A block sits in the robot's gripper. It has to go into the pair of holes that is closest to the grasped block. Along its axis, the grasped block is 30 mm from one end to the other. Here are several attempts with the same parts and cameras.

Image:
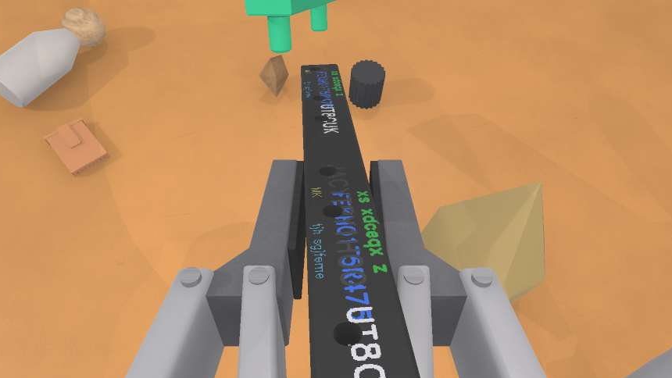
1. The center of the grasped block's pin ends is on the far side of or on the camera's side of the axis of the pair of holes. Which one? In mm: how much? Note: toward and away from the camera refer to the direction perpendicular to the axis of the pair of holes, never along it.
5.4 mm to the camera's side
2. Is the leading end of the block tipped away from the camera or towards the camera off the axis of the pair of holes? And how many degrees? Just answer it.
6° towards
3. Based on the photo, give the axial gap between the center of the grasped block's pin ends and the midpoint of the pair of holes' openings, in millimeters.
32.0

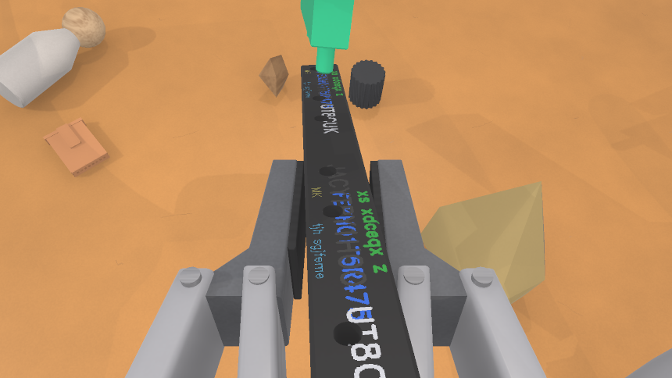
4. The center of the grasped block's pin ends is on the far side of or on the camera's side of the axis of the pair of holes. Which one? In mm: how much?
15.4 mm to the far side
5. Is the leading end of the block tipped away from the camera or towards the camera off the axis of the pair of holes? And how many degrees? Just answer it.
0°
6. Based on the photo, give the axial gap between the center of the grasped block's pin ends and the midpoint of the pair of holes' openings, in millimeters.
22.8

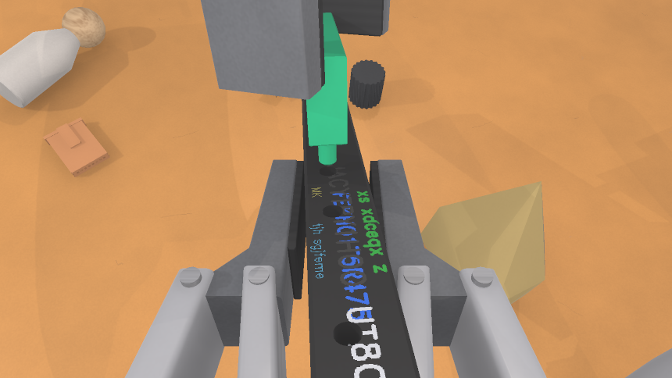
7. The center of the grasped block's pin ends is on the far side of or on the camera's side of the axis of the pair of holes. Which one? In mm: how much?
0.0 mm
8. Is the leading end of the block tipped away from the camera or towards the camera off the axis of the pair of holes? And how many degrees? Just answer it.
0°
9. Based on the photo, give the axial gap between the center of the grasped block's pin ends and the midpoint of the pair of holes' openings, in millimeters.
2.9

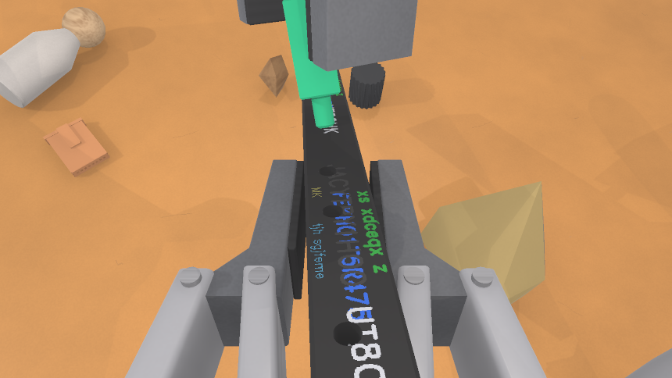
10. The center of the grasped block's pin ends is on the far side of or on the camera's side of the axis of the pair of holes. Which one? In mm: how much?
2.7 mm to the camera's side
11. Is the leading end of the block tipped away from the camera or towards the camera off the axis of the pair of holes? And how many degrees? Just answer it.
17° towards
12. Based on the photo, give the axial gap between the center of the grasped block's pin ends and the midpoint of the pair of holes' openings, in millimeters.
8.8

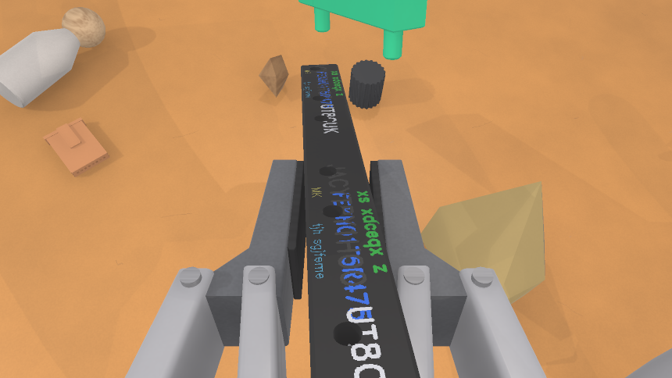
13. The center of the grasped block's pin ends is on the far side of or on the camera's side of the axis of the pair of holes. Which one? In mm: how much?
6.7 mm to the far side
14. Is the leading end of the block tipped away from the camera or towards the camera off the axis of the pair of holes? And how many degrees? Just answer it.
0°
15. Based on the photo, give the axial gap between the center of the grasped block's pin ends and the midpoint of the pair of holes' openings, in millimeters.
27.8

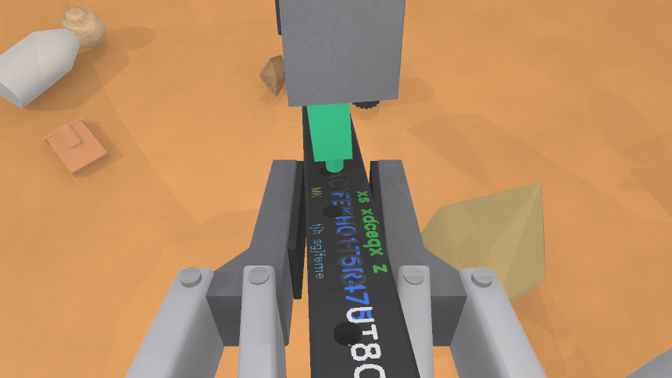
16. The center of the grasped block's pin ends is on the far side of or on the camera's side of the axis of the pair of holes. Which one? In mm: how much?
0.1 mm to the far side
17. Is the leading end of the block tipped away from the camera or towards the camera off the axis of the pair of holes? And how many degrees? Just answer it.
13° away
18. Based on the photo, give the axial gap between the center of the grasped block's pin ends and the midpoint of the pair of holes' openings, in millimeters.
4.6

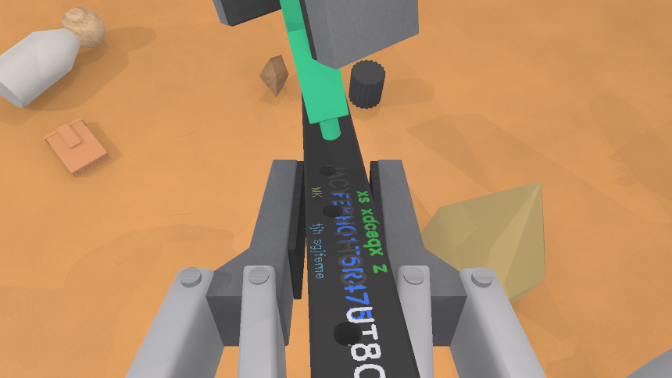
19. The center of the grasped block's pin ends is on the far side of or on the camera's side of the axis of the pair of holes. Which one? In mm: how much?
0.0 mm
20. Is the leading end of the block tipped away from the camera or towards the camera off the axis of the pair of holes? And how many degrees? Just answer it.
4° away
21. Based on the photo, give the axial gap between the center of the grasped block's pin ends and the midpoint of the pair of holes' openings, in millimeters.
11.0

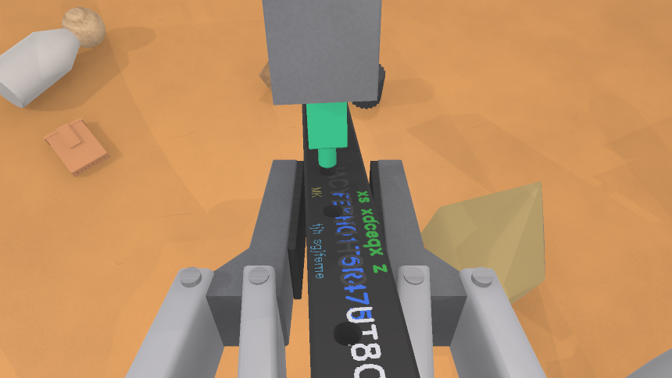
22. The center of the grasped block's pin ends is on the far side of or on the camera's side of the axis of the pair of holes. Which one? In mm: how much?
0.0 mm
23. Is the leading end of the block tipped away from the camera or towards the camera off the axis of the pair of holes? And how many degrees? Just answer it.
0°
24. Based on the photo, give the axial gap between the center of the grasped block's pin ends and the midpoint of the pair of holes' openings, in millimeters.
1.9
